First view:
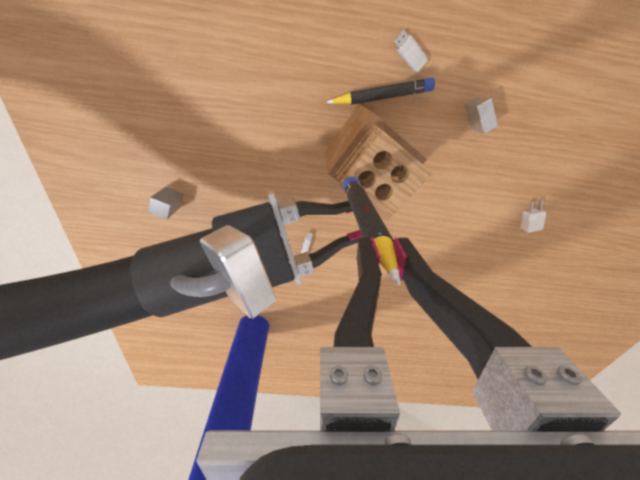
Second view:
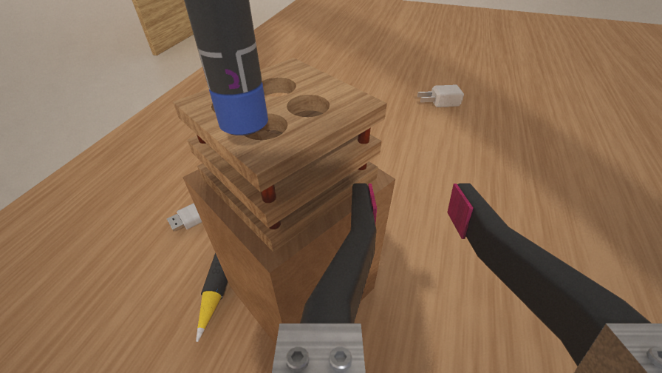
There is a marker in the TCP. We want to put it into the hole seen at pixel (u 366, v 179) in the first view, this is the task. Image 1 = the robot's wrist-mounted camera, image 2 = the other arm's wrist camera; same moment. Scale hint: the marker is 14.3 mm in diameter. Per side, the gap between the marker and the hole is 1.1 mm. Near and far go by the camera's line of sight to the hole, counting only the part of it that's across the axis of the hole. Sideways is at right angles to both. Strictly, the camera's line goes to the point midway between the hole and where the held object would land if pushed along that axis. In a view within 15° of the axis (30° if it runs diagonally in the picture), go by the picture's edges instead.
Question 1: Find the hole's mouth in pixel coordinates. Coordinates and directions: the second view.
[264, 126]
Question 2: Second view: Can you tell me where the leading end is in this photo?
[244, 124]
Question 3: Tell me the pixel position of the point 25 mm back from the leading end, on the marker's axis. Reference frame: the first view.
[356, 194]
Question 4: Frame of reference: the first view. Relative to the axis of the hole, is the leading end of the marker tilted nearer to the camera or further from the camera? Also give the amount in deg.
0°
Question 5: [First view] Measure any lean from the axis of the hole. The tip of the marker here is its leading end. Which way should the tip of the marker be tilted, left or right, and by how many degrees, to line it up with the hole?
Right, 3 degrees
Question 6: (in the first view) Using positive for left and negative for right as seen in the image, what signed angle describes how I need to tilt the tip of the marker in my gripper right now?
-3°
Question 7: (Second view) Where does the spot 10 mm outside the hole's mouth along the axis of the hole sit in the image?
[259, 100]
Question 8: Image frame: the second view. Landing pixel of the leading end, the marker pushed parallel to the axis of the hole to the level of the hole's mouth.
[250, 152]
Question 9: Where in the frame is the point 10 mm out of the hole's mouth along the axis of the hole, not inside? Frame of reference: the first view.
[368, 183]
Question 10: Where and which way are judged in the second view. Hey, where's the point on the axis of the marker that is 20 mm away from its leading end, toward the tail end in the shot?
[229, 55]
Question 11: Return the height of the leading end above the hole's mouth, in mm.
10
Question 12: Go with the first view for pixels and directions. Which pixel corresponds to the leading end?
[351, 184]
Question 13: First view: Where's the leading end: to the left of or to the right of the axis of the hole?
left
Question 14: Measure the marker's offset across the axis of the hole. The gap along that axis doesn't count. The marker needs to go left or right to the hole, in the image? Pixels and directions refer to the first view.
Right
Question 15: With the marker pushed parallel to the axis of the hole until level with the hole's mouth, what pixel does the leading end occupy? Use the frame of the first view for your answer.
[350, 180]
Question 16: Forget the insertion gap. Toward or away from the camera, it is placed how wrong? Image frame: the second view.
Too much toward the camera
